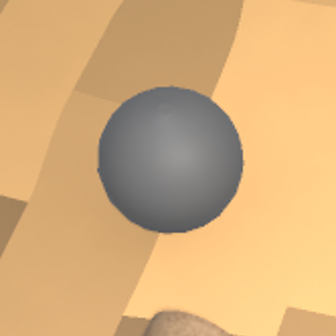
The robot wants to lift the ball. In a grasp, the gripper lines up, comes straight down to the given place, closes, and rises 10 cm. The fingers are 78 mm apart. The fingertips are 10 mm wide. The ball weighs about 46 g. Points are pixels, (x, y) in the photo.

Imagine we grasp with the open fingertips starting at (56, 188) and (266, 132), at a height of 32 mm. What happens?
It's held firmly, and lifts cleanly.
